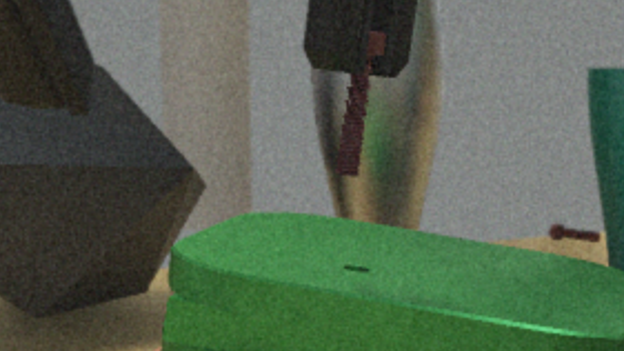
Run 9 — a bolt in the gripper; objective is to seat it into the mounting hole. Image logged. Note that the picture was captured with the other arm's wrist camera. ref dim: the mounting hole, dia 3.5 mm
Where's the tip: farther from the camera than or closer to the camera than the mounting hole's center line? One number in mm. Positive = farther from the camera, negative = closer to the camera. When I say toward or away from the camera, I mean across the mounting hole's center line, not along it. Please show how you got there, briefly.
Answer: Tip at (347, 174), mounting hole at (356, 268)
Gap along the axis ≈ 11.7 mm
Pushed straight in, it lands at (334, 270)
Its miss has a component of 4.8 px closer to the camera
Scale that way ≈ 1.59 px/mm
Offset = 4.8 / 1.59 = 3.0 mm
Answer: -3.0
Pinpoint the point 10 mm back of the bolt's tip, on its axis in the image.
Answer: (358, 89)
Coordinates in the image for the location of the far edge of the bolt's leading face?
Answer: (347, 173)
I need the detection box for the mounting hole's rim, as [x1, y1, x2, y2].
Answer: [342, 265, 370, 272]
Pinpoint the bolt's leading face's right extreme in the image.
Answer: (359, 176)
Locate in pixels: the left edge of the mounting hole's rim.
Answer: (342, 266)
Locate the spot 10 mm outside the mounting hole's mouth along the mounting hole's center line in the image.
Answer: (367, 188)
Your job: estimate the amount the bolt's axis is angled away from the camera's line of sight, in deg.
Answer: 84
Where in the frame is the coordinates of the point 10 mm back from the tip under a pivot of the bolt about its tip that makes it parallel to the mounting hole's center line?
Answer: (358, 89)
